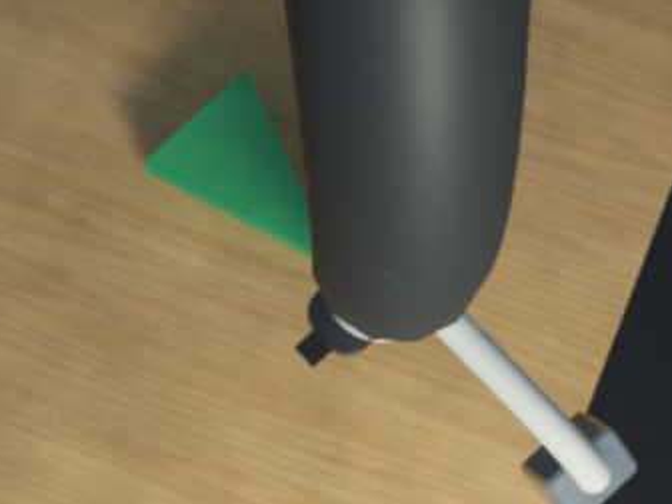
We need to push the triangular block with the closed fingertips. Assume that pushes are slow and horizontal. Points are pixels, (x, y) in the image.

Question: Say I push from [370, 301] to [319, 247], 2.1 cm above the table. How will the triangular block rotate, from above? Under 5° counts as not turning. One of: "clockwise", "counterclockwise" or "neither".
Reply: neither
